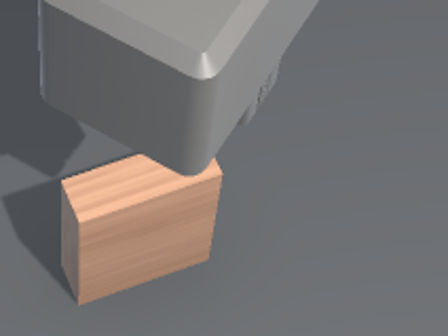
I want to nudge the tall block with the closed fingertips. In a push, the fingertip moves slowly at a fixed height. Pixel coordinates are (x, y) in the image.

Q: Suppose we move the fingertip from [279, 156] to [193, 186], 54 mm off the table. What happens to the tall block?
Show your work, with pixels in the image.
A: In the image, it goes mostly left.
The center of mass is at [138, 222]. Projected to the push's height, it's at [139, 204].
The push's line passes through the center of mass.
Pushing left, through the center of mass, slides it with almost no turn.
Answer: It slides along with almost no turn.
